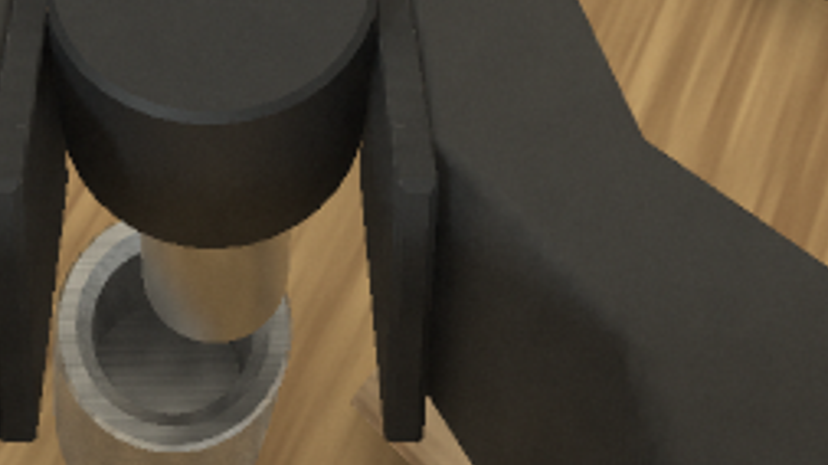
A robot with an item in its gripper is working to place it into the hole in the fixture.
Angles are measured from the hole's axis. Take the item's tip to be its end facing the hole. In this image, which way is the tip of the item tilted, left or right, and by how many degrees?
Right, 5 degrees

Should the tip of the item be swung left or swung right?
It should be swung left.

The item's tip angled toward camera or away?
toward

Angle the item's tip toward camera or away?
away

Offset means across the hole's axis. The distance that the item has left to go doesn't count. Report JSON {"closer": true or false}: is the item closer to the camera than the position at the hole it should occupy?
{"closer": false}

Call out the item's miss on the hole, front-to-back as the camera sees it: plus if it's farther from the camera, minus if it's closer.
+1.8 mm
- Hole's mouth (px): [173, 322]
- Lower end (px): [215, 269]
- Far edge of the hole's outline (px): [187, 241]
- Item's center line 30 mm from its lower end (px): [212, 59]
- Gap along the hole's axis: 8.1 mm
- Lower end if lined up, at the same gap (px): [178, 286]
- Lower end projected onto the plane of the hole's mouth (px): [209, 305]
